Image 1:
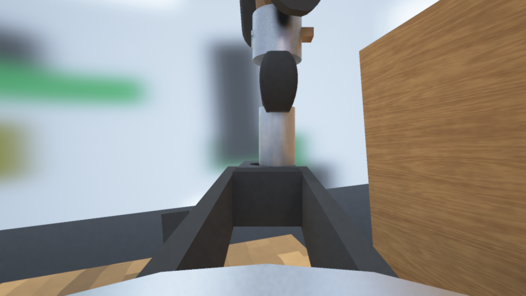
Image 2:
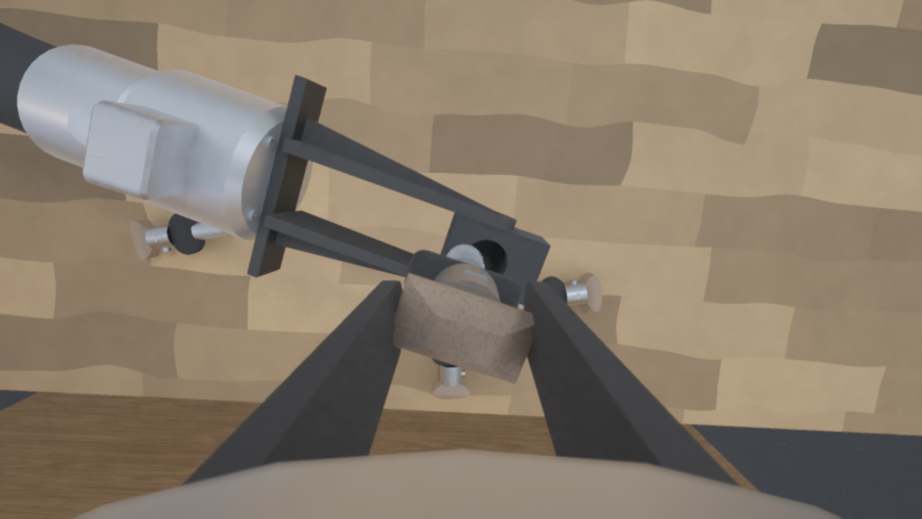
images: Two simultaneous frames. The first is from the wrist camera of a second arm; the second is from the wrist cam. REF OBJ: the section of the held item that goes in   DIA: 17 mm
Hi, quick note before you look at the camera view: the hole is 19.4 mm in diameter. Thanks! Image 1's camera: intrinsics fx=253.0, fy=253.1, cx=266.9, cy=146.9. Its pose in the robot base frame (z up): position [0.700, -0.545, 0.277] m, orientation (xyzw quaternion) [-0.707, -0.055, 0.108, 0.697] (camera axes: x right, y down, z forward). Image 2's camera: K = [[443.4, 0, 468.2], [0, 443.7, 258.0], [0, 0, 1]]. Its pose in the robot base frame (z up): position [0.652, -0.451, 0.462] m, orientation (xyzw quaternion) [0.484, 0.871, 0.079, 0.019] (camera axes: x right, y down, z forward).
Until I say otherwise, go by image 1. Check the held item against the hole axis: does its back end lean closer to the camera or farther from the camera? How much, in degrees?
0 deg

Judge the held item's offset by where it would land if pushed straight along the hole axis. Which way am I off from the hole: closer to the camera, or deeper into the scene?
Closer to the camera.

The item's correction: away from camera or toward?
Away from the camera.

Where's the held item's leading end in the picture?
(276, 165)

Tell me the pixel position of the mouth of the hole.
(268, 164)

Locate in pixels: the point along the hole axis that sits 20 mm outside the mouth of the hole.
(268, 124)

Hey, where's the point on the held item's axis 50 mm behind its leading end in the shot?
(277, 58)

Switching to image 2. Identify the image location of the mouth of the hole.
(485, 261)

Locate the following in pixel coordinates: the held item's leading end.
(464, 263)

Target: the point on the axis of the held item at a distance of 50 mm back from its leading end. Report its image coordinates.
(463, 297)

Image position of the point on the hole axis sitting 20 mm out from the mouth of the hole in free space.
(488, 272)

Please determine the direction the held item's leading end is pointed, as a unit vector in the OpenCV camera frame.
[-0.01, -0.22, 0.97]

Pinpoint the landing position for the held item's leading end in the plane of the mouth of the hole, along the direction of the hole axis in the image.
(464, 262)

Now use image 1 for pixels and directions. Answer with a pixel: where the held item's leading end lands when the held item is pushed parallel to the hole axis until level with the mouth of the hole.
(276, 165)

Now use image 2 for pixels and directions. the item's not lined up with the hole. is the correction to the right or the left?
to the right

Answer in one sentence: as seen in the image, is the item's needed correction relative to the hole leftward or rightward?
Its needed correction is rightward.
